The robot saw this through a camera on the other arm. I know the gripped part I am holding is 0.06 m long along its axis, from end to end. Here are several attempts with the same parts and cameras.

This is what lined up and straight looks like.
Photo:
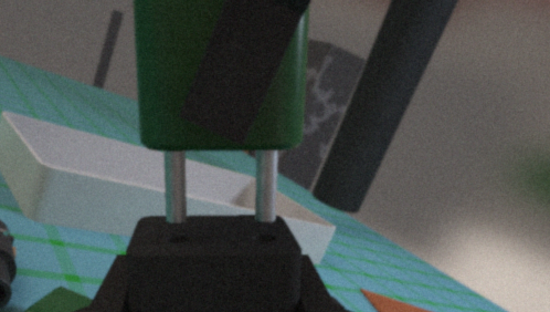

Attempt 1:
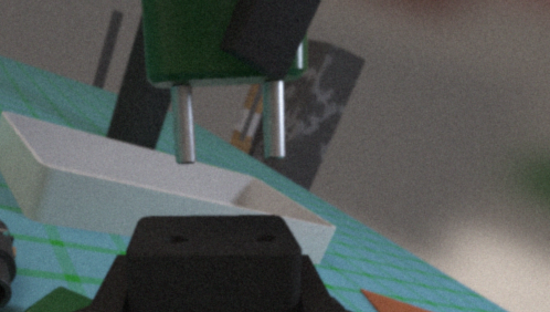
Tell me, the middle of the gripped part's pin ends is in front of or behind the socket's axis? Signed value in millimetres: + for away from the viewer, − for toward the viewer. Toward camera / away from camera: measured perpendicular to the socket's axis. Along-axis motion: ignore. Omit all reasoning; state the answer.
3.8
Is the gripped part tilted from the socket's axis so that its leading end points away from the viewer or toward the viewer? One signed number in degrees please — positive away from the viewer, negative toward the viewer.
-6
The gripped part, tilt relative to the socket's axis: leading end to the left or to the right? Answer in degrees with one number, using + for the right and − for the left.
3
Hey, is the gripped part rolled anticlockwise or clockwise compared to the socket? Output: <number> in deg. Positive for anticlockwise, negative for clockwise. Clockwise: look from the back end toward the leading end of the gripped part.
4
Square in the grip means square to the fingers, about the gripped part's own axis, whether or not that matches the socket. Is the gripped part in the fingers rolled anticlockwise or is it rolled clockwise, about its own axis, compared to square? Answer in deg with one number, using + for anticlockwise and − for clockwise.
-24
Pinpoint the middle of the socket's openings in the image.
[220, 238]
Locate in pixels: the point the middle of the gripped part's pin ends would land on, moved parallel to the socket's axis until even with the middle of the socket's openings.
[230, 233]

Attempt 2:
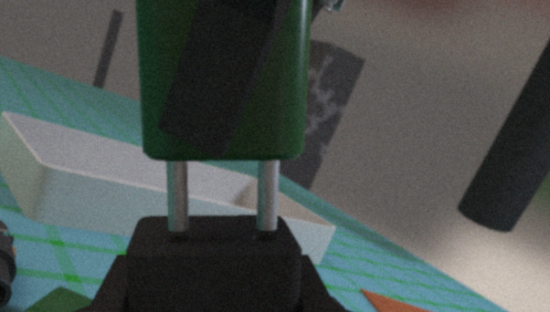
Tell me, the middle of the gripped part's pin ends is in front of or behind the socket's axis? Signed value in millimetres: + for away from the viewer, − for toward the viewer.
0.2
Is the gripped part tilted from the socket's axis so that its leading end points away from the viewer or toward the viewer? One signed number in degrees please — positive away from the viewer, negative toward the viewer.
0
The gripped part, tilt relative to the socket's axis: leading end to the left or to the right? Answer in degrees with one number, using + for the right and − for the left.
0
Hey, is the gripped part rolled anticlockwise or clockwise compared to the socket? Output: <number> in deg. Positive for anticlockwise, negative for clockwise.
0
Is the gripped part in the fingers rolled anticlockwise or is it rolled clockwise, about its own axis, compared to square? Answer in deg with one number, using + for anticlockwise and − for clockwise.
18
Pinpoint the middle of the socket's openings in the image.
[220, 238]
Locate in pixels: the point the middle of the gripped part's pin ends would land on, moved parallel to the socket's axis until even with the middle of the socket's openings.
[222, 238]

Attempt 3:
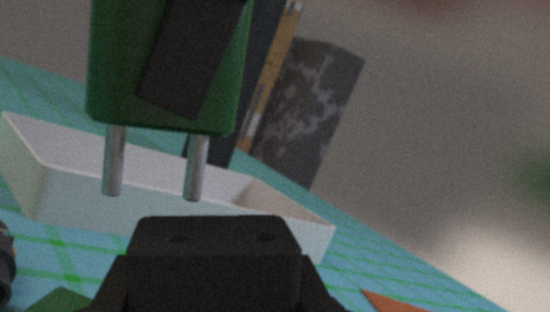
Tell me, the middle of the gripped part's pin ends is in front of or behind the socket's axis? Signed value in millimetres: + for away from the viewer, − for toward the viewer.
11.0
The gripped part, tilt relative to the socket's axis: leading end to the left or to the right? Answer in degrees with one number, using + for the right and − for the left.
-9
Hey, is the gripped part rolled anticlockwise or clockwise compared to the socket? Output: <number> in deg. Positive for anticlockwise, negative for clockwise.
18
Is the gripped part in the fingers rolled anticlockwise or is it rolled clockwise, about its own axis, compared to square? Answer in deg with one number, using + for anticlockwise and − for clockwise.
0
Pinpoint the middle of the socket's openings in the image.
[220, 238]
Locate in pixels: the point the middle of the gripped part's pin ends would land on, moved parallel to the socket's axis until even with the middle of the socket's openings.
[153, 226]

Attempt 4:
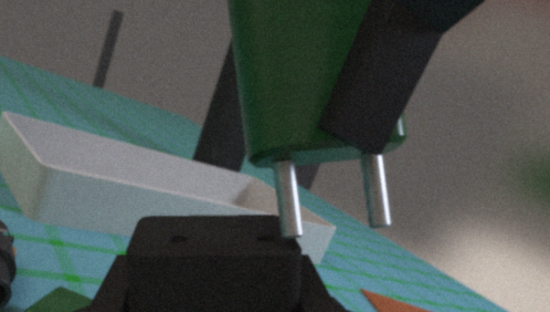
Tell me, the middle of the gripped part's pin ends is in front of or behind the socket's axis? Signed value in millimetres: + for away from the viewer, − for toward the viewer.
-2.0
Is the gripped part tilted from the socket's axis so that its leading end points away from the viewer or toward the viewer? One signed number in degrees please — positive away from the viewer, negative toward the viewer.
-20
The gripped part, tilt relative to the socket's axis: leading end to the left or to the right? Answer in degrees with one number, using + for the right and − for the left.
10
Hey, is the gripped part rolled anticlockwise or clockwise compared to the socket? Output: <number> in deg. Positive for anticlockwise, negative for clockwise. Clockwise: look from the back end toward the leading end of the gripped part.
8
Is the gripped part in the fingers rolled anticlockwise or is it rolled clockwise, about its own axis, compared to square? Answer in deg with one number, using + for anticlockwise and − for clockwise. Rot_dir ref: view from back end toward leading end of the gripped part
-12
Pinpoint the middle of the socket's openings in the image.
[220, 238]
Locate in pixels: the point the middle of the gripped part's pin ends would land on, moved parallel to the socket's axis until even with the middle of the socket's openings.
[335, 245]
